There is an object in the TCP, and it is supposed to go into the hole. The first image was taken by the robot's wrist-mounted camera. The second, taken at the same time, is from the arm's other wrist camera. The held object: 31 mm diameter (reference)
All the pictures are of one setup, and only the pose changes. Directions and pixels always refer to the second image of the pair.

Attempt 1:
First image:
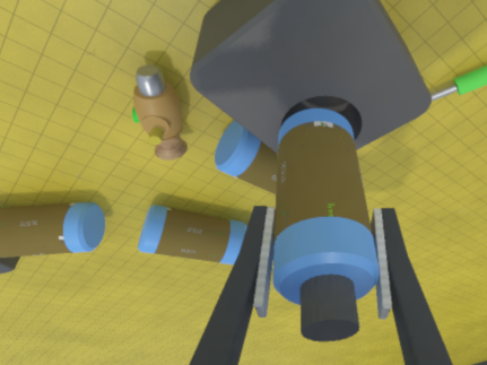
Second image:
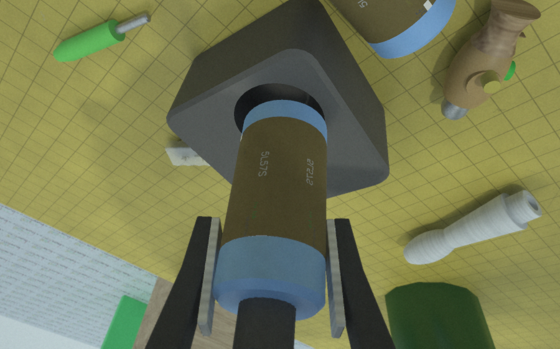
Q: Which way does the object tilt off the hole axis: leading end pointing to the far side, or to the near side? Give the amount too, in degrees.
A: Near side, 4°

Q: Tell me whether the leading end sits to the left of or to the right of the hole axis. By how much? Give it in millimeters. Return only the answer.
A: Right, 2.8 mm

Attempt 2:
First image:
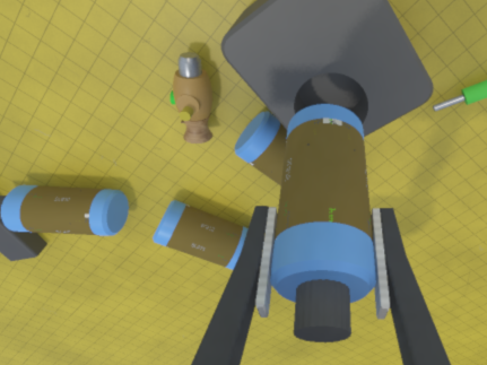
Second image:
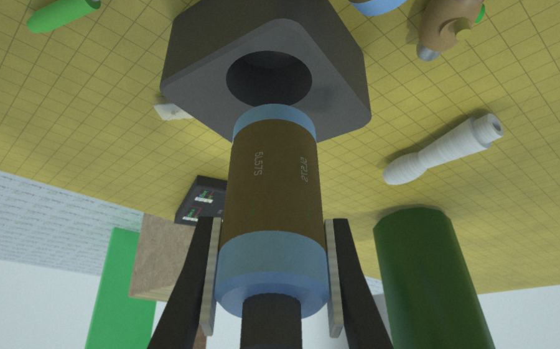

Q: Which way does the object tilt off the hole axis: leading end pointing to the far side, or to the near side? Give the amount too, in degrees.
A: Far side, 13°

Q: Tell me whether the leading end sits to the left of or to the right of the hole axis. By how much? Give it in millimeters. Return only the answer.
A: Right, 2.6 mm
